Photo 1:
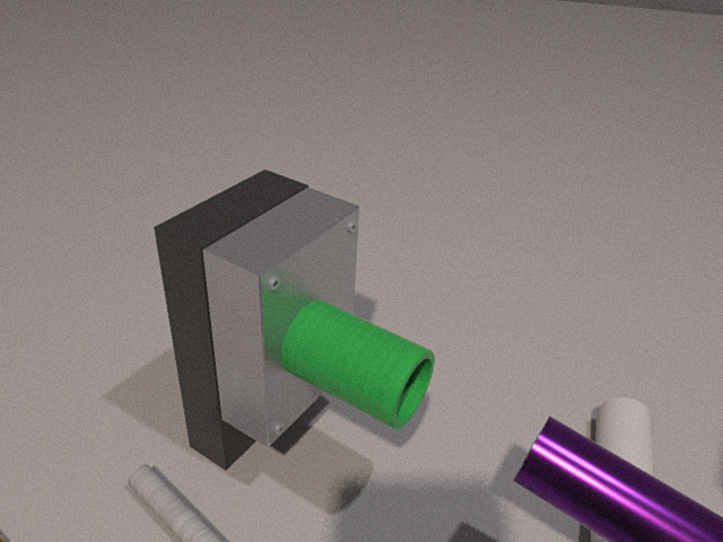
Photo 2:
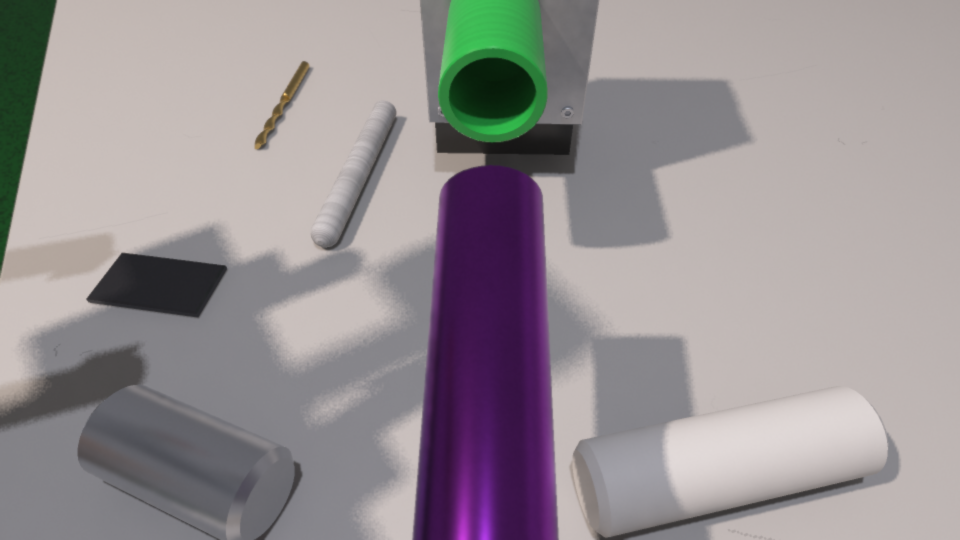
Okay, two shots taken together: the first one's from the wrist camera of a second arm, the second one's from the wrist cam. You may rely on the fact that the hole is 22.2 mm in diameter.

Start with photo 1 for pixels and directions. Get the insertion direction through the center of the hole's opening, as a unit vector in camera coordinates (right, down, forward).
[-0.83, -0.35, 0.43]

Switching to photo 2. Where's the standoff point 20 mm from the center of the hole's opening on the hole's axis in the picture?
(491, 146)

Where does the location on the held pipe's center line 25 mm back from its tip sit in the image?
(489, 304)

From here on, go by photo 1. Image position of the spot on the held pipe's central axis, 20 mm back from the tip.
(596, 487)

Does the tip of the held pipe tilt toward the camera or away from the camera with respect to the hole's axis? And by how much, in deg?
6.1 degrees toward

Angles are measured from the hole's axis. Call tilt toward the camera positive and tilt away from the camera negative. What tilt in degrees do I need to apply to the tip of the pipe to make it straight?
-6.1°

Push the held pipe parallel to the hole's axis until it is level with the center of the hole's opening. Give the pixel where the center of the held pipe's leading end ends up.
(414, 389)

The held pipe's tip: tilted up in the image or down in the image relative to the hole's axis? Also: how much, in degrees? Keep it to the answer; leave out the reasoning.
5.3 degrees up

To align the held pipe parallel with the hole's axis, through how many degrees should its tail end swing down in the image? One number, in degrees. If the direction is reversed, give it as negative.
-5.3

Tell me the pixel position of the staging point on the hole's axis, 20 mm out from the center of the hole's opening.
(471, 418)

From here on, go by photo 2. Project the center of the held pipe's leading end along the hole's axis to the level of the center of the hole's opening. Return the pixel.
(493, 98)

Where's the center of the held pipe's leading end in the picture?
(491, 201)

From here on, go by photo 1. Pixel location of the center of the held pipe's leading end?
(531, 447)

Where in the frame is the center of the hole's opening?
(414, 390)

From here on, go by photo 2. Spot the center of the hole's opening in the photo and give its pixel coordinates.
(492, 98)

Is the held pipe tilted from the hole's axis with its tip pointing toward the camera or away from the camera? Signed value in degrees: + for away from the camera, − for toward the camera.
-8.1

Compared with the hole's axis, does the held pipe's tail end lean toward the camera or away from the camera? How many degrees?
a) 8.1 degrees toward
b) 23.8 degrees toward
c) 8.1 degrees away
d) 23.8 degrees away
c
